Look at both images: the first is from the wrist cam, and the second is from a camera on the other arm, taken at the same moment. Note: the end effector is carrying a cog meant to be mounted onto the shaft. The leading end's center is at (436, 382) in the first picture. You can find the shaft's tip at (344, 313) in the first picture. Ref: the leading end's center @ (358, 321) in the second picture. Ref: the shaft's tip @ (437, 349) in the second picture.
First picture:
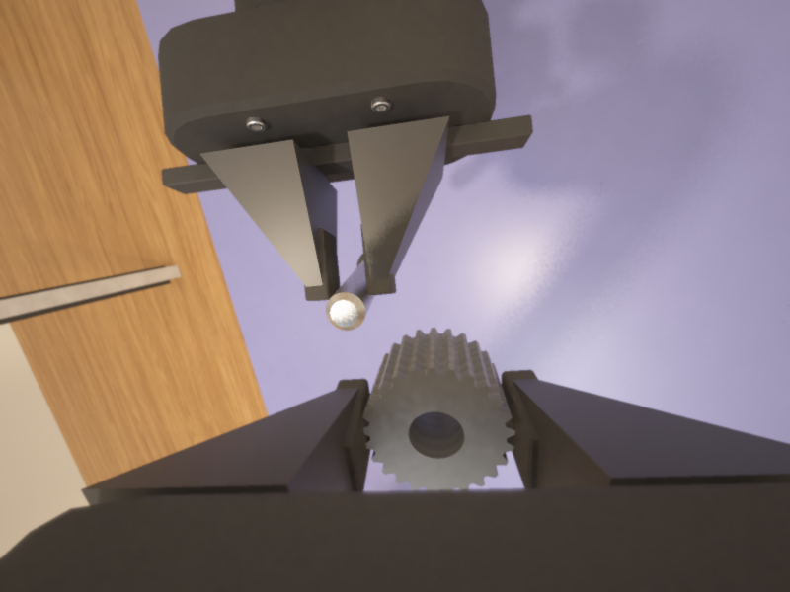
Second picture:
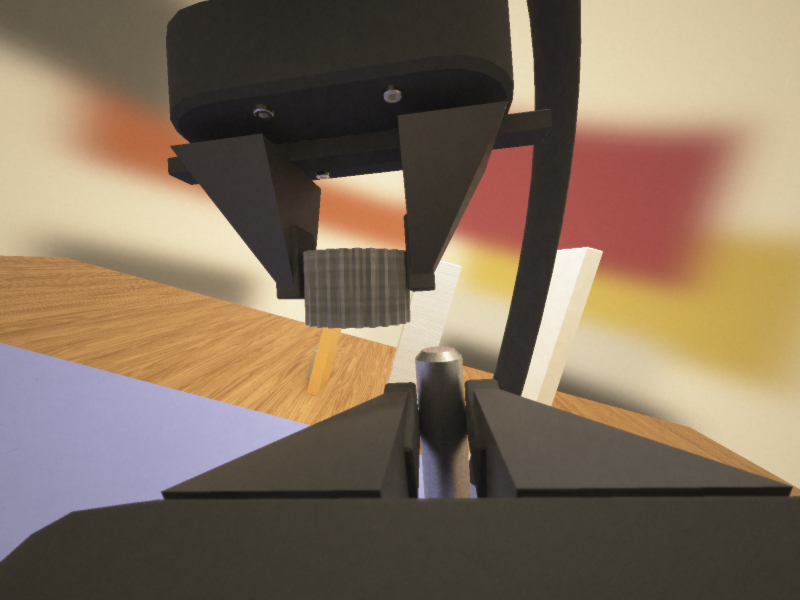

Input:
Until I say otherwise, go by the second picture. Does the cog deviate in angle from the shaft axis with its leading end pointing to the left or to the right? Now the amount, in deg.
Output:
Left, 3 deg
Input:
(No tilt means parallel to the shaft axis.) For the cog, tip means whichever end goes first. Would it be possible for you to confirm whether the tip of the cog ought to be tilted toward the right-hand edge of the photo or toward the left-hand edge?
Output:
It ought to be tilted toward the right-hand edge.
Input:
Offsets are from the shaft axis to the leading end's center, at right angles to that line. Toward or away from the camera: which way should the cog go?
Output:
Toward the camera
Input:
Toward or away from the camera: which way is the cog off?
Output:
Away from the camera
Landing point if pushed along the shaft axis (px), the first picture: (435, 371)
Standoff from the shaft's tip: 0.62 cm
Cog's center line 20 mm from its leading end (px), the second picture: (357, 258)
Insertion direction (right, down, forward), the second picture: [0.07, 1.00, 0.04]
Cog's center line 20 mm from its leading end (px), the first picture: (436, 430)
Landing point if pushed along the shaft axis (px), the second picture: (360, 341)
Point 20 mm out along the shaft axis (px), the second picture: (432, 269)
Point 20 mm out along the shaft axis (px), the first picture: (325, 343)
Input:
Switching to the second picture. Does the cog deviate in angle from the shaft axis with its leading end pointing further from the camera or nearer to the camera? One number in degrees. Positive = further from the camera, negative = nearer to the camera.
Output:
1
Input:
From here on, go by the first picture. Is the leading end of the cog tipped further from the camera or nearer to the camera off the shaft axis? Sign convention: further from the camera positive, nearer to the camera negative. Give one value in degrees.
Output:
-1
